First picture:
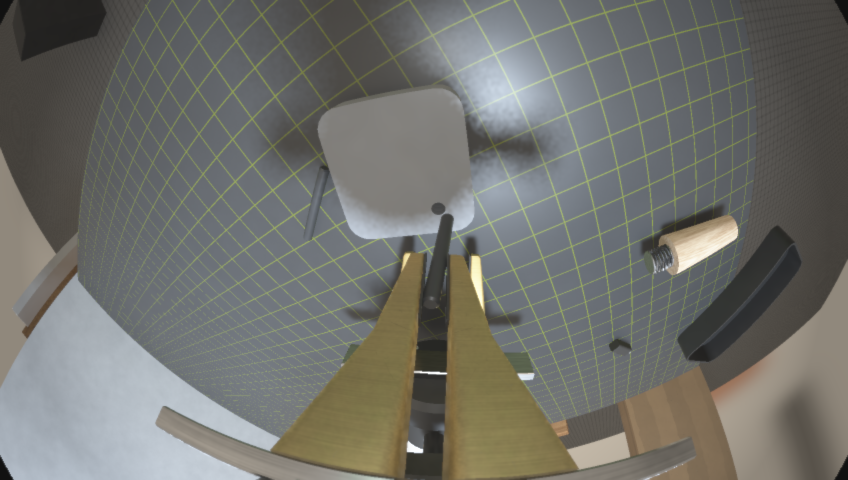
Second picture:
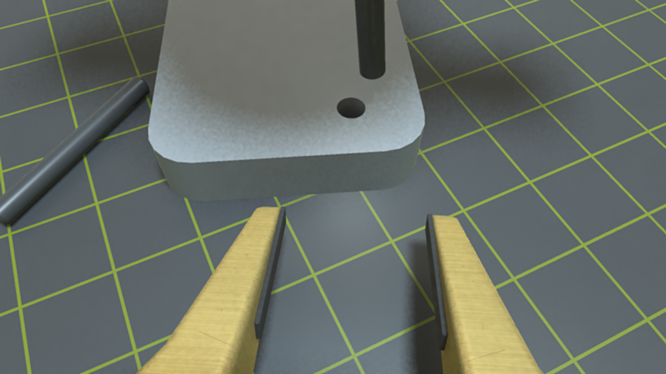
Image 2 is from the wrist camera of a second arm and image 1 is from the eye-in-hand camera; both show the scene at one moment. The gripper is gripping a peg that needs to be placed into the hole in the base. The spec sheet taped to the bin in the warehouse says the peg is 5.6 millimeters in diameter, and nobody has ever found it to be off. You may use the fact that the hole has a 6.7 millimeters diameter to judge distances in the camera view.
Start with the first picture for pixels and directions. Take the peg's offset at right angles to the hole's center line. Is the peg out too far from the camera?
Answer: No
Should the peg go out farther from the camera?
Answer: Yes
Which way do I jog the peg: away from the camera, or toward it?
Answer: away
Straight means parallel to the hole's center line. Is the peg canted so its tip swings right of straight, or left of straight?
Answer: Right
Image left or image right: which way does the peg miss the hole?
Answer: Image right
